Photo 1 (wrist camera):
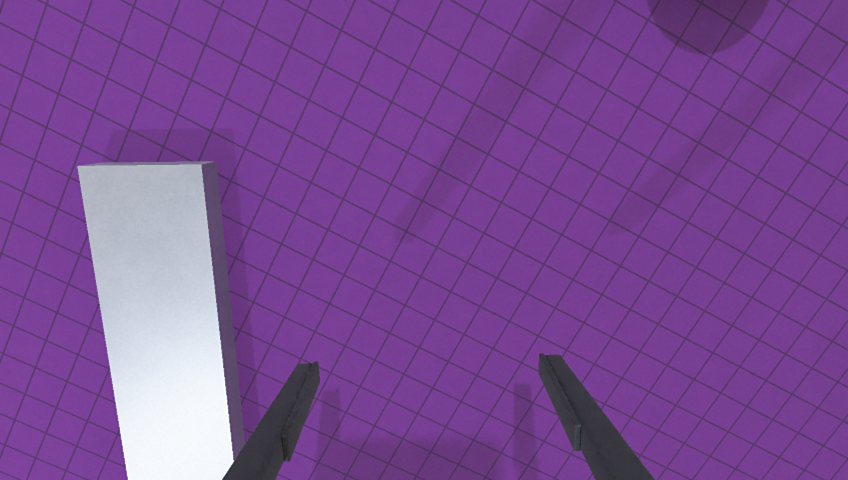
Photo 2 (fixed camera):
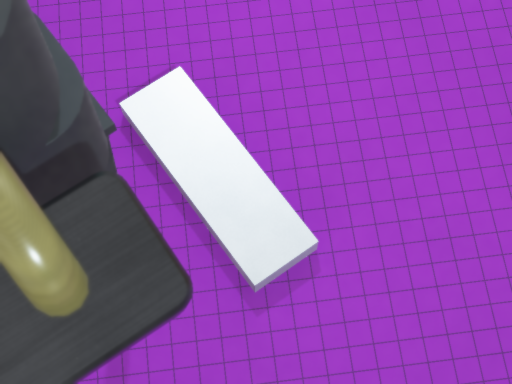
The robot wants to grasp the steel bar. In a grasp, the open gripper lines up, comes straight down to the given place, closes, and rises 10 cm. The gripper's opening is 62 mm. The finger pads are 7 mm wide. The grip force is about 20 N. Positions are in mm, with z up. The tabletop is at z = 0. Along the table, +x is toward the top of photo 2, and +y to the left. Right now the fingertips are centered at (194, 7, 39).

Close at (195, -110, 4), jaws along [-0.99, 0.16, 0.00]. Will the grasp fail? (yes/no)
yes
